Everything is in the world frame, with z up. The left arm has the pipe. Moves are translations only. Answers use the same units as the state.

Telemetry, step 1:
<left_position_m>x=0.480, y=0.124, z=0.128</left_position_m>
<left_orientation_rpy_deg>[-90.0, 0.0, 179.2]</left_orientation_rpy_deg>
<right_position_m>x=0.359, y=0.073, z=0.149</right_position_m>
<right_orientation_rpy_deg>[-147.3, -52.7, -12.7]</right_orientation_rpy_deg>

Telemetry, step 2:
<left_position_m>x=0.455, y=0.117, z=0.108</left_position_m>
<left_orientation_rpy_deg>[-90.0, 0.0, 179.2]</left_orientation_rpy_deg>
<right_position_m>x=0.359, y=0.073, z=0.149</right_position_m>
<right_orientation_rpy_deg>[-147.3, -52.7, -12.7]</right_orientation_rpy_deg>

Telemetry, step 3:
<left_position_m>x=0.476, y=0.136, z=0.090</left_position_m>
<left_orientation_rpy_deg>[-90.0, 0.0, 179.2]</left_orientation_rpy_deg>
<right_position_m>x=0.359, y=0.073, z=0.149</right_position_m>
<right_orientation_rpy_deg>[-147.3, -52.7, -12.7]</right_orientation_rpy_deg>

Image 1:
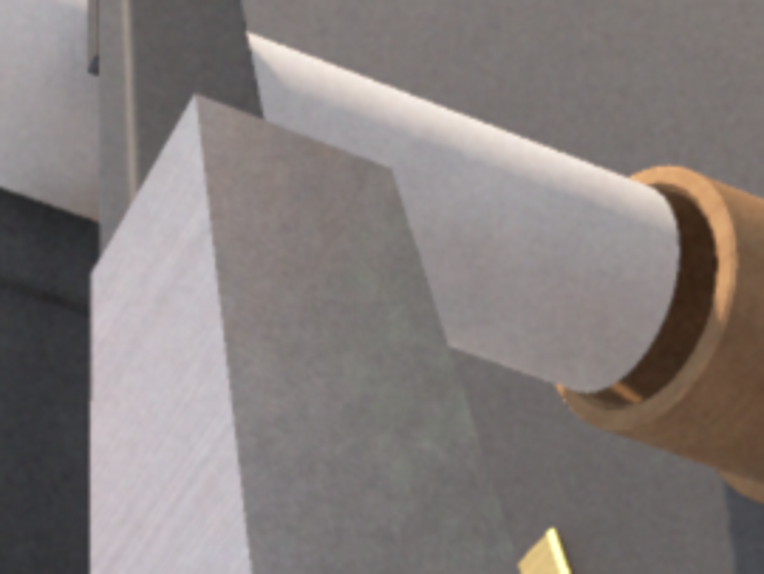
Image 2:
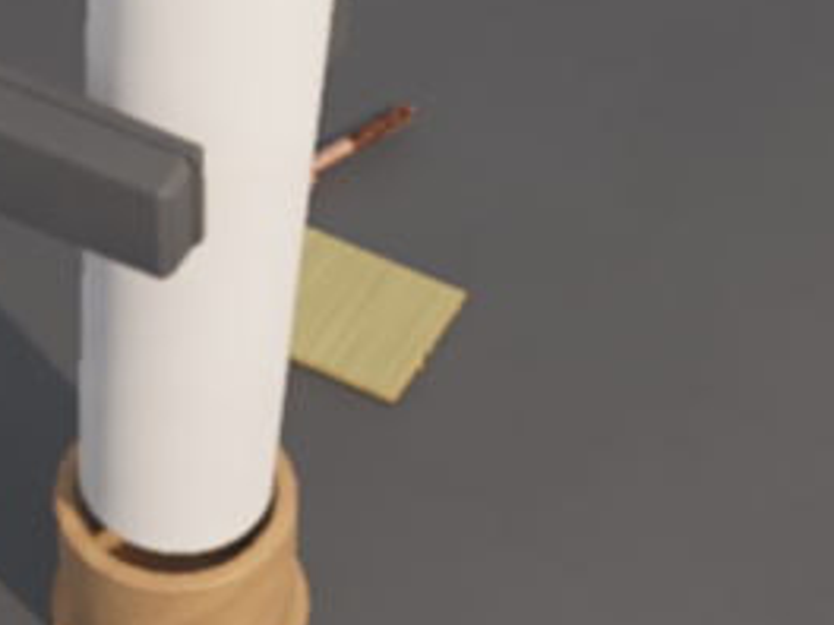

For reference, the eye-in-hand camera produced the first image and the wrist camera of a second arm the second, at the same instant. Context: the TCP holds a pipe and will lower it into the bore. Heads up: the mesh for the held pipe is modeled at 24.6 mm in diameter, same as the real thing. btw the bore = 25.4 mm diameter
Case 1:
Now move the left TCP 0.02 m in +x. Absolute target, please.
x=0.496, y=0.136, z=0.090
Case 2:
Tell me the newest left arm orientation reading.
[-90.0, 0.0, 179.2]
